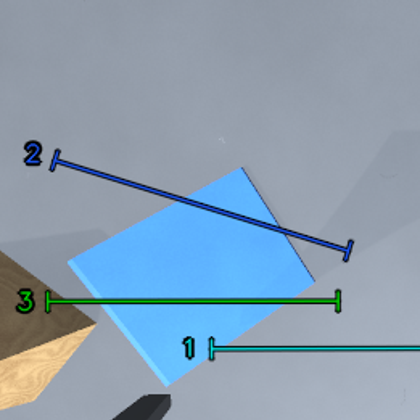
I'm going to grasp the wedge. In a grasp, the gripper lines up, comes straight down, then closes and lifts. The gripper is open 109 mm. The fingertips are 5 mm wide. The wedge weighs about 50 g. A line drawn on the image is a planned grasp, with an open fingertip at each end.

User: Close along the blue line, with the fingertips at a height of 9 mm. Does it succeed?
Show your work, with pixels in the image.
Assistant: Open fingertips: (54, 160) and (348, 250)
Way in: clear.
The fingers overlap it by 8 mm from their tips.
They meet a corner or a slope.
That's too steep for friction to hold.
Answer: No.
